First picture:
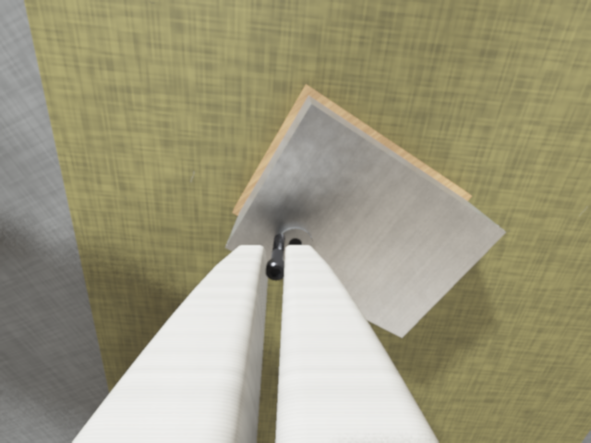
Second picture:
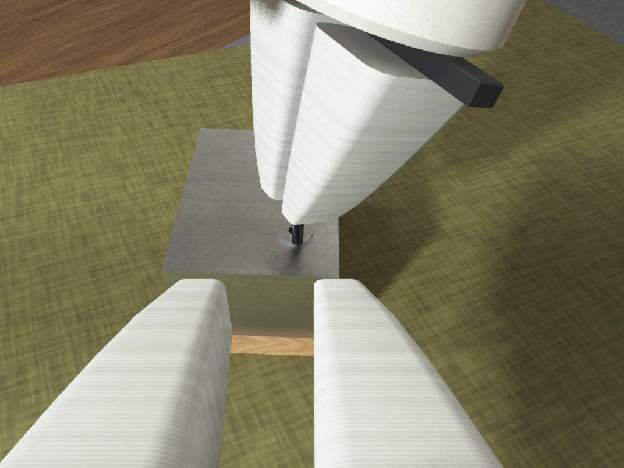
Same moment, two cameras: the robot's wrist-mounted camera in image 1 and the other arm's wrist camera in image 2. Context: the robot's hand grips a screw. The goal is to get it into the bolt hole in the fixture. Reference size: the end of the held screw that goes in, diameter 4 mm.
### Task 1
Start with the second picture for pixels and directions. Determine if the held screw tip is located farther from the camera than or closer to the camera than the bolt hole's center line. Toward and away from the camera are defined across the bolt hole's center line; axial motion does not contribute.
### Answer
closer
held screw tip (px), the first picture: [279, 238]
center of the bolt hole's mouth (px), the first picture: [295, 244]
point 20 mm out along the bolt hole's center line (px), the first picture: [294, 276]
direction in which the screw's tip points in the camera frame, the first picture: [0.00, -0.42, 0.91]
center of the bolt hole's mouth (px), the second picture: [295, 230]
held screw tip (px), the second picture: [297, 241]
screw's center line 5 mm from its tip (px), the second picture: [297, 231]
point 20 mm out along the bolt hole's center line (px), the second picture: [297, 185]
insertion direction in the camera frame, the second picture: [-0.04, 0.72, 0.70]
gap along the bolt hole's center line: 0 mm
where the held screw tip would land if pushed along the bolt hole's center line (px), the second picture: [297, 242]
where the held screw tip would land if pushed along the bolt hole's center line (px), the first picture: [279, 238]
